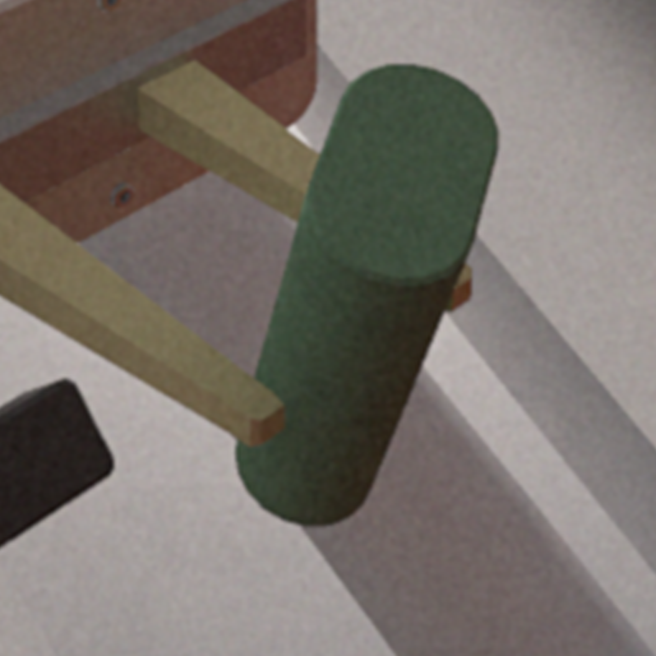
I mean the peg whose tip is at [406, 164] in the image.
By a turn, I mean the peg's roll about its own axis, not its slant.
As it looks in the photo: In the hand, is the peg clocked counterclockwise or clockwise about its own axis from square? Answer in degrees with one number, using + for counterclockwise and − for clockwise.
+31

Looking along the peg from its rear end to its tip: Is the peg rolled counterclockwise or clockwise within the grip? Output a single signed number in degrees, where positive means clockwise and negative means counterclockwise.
+31

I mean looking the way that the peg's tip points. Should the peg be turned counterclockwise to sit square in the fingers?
Yes

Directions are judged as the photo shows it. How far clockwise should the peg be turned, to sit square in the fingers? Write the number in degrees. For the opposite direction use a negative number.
+31
